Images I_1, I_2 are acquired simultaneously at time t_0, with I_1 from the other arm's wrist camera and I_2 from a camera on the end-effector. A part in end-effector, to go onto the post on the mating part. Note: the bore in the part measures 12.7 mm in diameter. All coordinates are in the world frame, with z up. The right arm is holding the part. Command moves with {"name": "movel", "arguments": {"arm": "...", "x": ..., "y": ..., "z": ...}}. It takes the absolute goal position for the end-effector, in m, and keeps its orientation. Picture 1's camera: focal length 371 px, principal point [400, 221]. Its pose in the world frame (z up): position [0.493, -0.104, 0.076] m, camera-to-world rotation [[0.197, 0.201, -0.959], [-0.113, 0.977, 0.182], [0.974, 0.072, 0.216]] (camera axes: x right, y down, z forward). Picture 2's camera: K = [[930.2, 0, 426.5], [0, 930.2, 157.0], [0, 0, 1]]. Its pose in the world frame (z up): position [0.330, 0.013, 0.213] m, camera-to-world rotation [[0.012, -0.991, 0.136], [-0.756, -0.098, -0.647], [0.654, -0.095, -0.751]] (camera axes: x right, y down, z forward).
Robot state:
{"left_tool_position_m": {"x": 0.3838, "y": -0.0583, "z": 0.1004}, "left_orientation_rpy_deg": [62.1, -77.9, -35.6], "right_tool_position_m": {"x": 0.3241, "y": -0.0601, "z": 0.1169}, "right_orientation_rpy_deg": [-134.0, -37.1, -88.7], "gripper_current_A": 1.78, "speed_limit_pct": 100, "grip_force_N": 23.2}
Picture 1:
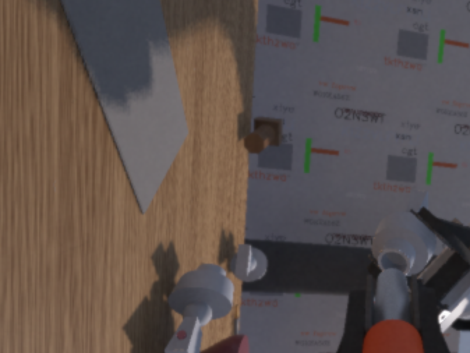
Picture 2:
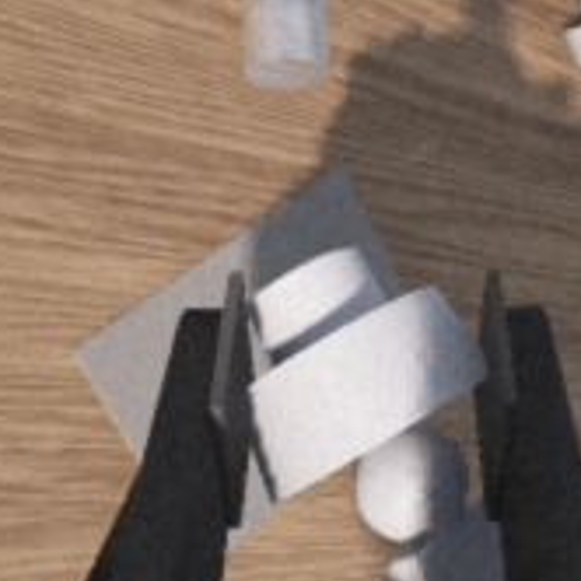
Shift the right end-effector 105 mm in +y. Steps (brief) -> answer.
Now at {"x": 0.3241, "y": -0.0601, "z": 0.1169}
Move by {"x": 0.0000, "y": 0.1050, "z": 0.0000}
x: 0.3241 + 0.0000 = 0.3241
y: -0.0601 + 0.1050 = 0.0449
z: 0.1169 + 0.0000 = 0.1169
So: {"name": "movel", "arguments": {"arm": "right", "x": 0.3241, "y": 0.0449, "z": 0.1169}}
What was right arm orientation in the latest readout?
[-134.0, -37.1, -88.7]
